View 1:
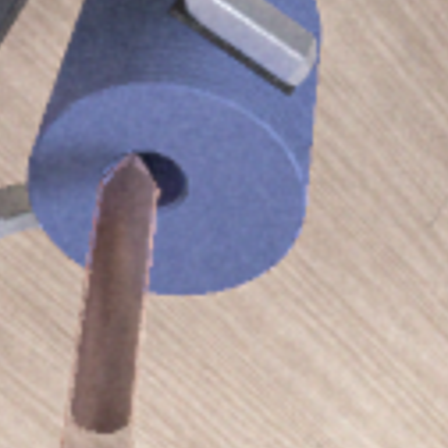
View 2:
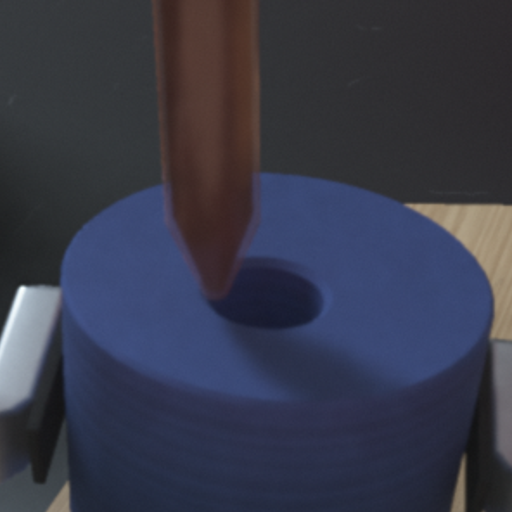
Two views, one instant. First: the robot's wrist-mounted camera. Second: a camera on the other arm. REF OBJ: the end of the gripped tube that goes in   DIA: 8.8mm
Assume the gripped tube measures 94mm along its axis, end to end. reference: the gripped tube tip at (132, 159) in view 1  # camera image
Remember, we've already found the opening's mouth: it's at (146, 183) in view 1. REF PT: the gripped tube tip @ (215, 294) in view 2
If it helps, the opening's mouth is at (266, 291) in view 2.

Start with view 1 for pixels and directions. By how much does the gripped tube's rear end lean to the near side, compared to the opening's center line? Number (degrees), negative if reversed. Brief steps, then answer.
Tip at (132, 159)
50 mm back along its center line: (101, 403)
If it were straight, that would be at (72, 413)
The difference has a component of 15.2 px to the near side
At about 4.96 px/mm, that's 15.2 / 4.96 = 3.1 mm
Its rear end leans asin(3.1 / 50) = 4° that way, so its tip points to the far side
Answer: 4

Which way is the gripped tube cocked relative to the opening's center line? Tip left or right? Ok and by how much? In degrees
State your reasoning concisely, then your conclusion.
Tip at (132, 159)
50 mm back along its center line: (101, 403)
If it were straight, that would be at (72, 413)
The difference has a component of 26.1 px right
At about 8.01 px/mm, that's 26.1 / 8.01 = 3.3 mm
Its rear end leans asin(3.3 / 50) = 4° that way, so its tip points left
Answer: 4° left

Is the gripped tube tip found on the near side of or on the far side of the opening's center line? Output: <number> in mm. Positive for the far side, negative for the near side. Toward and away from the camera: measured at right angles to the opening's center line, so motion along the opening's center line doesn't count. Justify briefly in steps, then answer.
View 1: tip at (132, 159), opening at (146, 183)
View 2: tip at (215, 294), opening at (266, 291)
Let g be the gap along the axis, d the offset away from view 1's camera, and s the offset to the right in view 1
s ≈ -3.0 mm
In view 1 it looks -3.1 mm out along the axis: 0.66 g + 0.75 d + 0.01 s = -3.1
In view 2 it looks -4.9 mm across the axis (right is positive): 0.96 d - 0.28 s = -4.9
Solving: g = 2.1 mm, d = -6.0 mm
Answer: -6.0
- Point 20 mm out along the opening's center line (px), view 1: (126, 272)
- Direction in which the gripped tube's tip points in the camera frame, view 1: [0.00, -0.79, 0.62]
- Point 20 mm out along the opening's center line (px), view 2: (281, 104)
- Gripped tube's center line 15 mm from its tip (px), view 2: (210, 147)
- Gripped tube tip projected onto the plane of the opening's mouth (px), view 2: (214, 312)
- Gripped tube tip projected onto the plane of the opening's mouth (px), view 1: (134, 150)
